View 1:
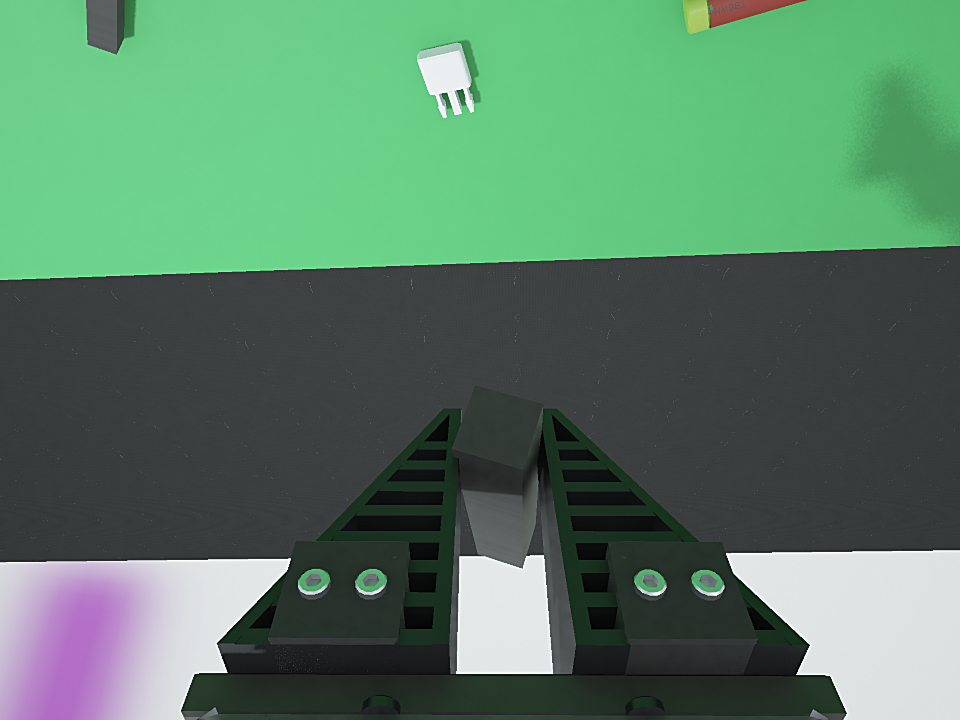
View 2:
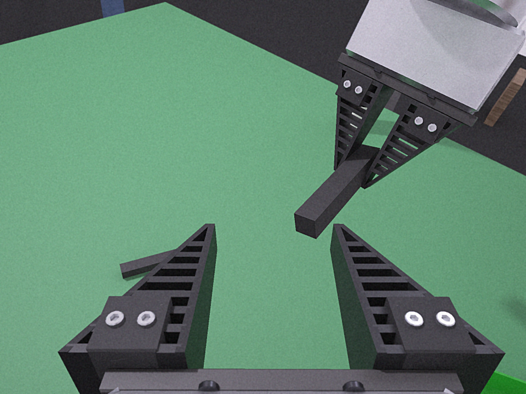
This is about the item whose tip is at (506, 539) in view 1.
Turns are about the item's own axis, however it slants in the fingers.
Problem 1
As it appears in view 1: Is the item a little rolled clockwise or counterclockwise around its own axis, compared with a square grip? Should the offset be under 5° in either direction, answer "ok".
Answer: Clockwise
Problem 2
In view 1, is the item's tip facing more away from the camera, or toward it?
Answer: Away
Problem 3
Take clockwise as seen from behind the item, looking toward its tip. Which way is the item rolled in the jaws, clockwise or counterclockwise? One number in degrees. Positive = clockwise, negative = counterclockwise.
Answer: 18
